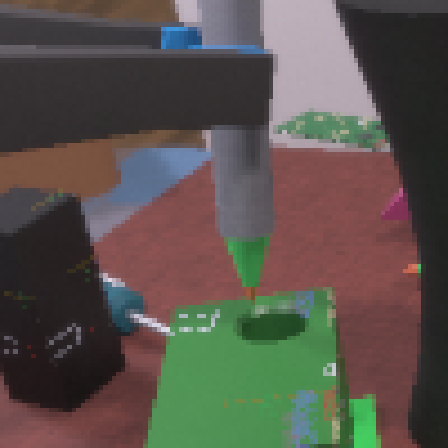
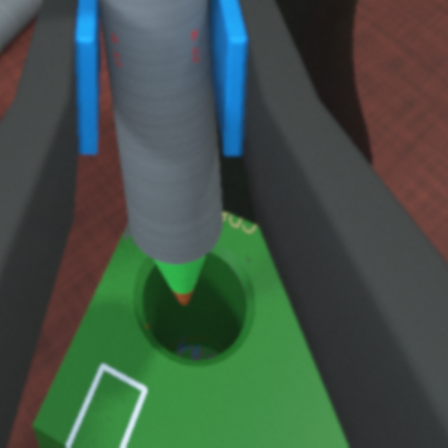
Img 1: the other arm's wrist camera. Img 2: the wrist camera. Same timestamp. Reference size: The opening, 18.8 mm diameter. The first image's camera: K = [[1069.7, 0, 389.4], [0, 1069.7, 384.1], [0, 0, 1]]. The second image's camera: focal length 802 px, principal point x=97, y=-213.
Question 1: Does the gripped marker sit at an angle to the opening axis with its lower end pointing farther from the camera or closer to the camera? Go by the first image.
closer

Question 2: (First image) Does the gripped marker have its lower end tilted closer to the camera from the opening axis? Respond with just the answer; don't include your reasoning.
yes
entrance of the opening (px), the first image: x=273, y=322
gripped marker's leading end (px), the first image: x=252, y=301
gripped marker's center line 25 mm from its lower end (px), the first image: x=245, y=213
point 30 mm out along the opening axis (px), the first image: x=253, y=223
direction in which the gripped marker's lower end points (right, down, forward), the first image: [0.01, 0.88, 0.47]
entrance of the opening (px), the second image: x=193, y=296
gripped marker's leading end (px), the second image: x=184, y=299
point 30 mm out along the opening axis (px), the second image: x=189, y=203
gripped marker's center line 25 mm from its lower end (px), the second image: x=173, y=199
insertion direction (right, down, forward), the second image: [0.09, 0.84, 0.54]
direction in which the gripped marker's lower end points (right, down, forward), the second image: [0.11, 0.90, 0.42]
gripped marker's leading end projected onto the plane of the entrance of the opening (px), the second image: x=185, y=321
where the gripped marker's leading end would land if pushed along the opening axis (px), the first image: x=257, y=324

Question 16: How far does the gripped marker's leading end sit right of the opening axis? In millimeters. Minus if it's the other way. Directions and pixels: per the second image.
-1.7
